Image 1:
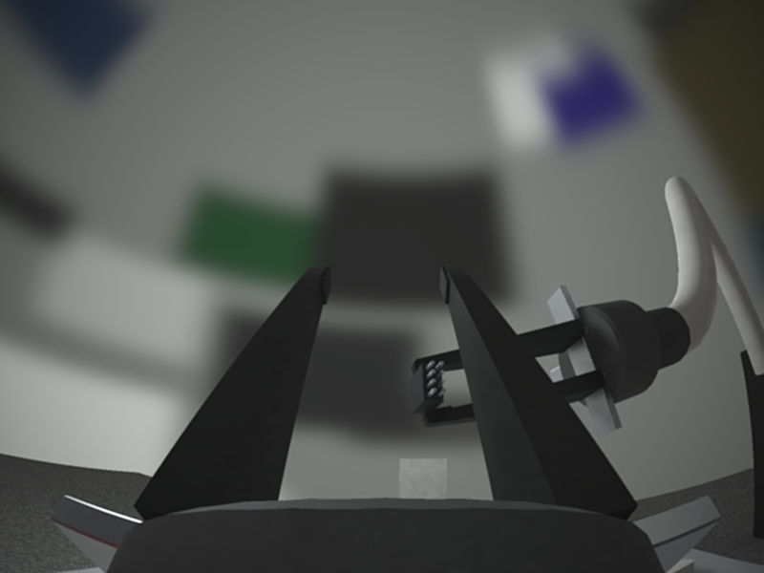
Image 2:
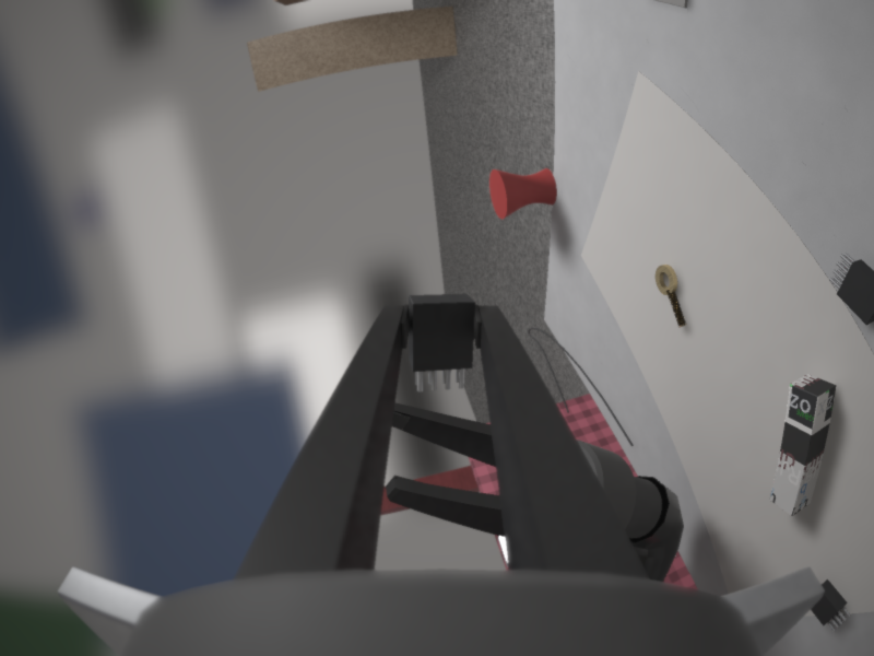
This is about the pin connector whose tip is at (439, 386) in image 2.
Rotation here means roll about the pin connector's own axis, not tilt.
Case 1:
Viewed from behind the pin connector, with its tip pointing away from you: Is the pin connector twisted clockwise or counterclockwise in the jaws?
Counterclockwise

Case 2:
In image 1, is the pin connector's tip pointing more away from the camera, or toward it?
Toward
